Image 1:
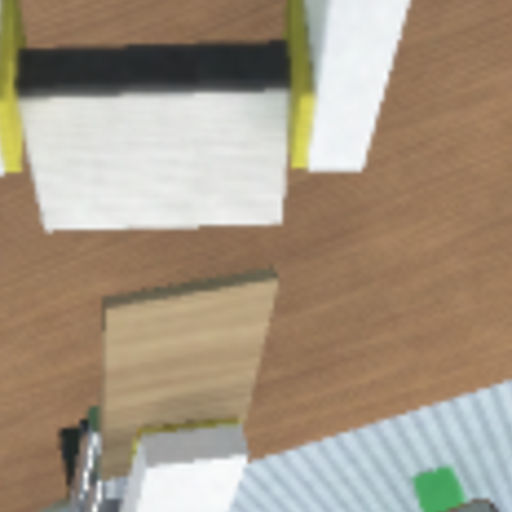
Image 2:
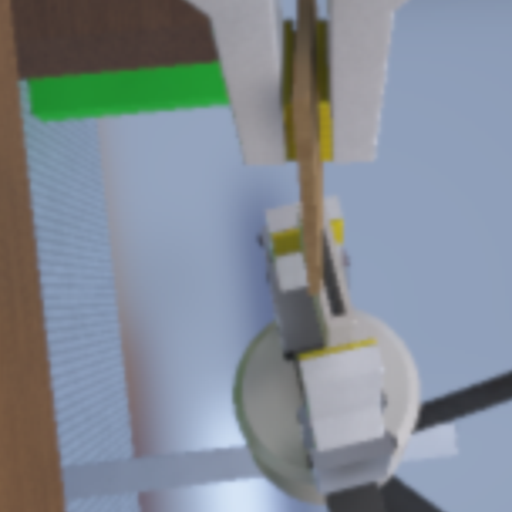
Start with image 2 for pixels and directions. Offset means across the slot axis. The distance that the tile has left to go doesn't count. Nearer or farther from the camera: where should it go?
farther
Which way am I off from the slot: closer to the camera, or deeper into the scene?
Closer to the camera.
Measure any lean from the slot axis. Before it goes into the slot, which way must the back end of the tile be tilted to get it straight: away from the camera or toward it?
The back end must be tilted 6° toward the camera.
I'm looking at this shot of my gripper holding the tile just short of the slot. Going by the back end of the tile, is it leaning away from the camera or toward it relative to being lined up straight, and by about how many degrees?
Away from the camera, 6°
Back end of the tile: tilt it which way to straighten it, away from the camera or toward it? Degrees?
Toward the camera, 6°
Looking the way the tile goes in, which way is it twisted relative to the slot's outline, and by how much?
Clockwise, 14°
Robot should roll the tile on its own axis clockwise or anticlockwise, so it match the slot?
anticlockwise
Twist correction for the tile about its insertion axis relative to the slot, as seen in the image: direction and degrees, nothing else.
counterclockwise 14°
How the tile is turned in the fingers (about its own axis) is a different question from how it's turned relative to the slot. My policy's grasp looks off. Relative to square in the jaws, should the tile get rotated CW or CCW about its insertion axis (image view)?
CCW
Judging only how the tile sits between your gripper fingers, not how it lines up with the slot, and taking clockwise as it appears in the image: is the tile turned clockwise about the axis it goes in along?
Yes
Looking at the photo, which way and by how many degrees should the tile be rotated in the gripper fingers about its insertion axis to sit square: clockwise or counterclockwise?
counterclockwise, 3°
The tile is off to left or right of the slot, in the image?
Left
